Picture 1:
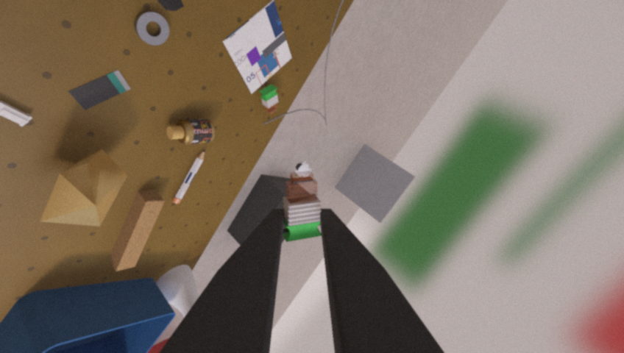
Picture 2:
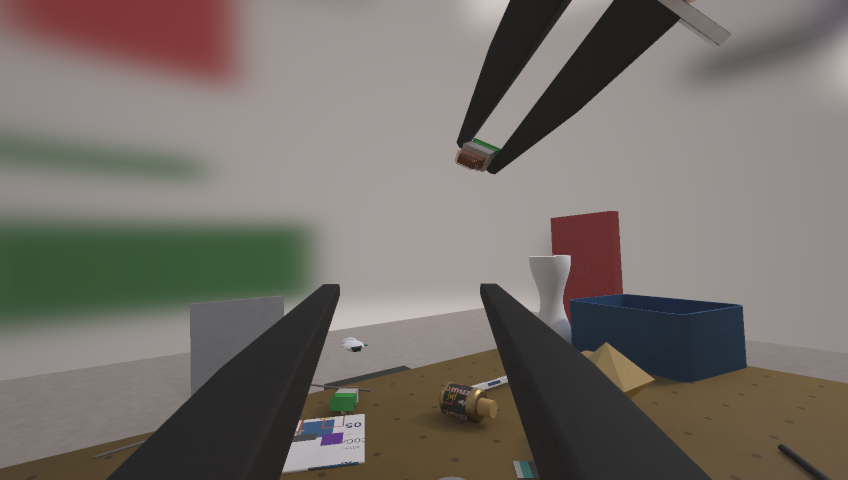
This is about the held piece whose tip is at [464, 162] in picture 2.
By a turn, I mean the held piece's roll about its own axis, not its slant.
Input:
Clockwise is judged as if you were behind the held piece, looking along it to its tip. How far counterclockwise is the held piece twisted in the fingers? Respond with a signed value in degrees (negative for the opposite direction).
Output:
-16

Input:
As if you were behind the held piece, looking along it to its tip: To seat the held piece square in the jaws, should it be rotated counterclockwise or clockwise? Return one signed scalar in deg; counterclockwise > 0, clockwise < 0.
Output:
16

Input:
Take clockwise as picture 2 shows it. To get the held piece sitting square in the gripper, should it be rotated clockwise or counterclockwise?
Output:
Clockwise
